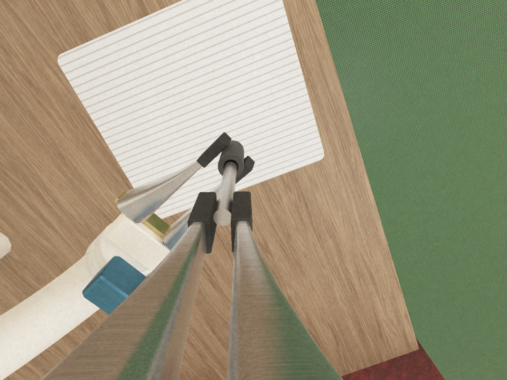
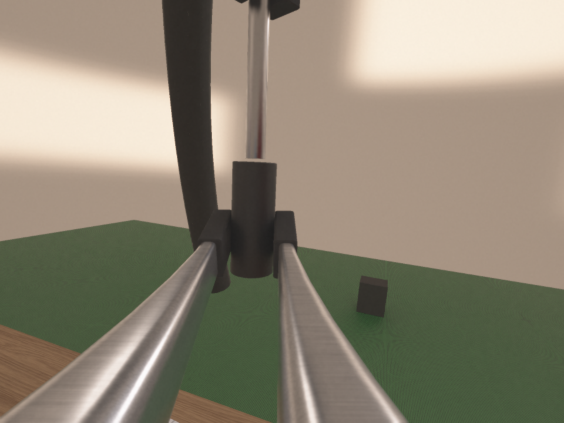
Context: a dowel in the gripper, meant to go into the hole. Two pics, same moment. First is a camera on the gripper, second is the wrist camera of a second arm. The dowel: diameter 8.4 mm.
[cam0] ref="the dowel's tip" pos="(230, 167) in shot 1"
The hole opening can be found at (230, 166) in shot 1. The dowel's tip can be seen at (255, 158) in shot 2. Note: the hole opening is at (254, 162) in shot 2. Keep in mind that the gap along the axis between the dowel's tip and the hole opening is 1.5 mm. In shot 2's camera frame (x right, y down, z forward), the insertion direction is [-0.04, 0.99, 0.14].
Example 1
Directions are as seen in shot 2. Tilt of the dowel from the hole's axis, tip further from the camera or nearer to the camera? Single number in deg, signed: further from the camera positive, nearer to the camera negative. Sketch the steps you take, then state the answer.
Tip at (255, 158)
50 mm back along its center line: (258, 29)
If it were straight, that would be at (258, 29)
The difference has a component of 0.0 px nearer to the camera
At about 1.15 px/mm, that's 0.0 / 1.15 = 0.0 mm
Its tail end leans asin(0.0 / 50) = 0° that way
=> 0
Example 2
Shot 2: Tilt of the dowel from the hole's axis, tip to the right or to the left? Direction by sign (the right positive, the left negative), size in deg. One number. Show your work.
Tip at (255, 158)
50 mm back along its center line: (258, 29)
If it were straight, that would be at (258, 29)
The difference has a component of 0.1 px to the left
At about 2.57 px/mm, that's 0.1 / 2.57 = 0.0 mm
Its tail end leans asin(0.0 / 50) = 0° that way
=> 0
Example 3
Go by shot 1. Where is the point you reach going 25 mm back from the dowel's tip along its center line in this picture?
(228, 179)
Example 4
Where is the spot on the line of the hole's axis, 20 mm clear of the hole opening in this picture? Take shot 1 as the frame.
(229, 175)
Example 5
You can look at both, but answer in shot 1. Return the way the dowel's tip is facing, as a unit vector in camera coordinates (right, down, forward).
[-0.03, -0.37, 0.93]
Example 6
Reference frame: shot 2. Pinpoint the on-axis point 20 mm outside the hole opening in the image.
(256, 112)
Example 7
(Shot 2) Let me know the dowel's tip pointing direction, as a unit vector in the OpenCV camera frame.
[-0.04, 0.99, 0.14]
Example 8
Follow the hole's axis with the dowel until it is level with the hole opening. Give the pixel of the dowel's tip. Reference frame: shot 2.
(255, 162)
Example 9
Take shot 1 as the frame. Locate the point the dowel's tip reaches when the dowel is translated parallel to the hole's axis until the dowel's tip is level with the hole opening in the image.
(230, 166)
